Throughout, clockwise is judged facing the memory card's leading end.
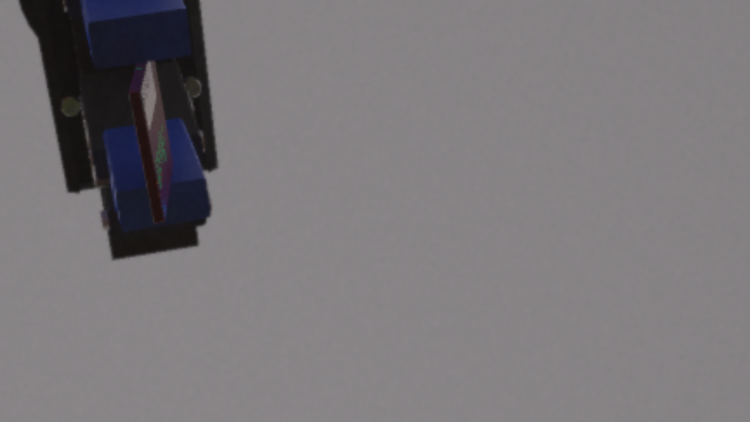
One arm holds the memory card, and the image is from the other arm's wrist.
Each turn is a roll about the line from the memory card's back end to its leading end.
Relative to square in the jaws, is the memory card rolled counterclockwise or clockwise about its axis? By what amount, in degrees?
counterclockwise, 3°
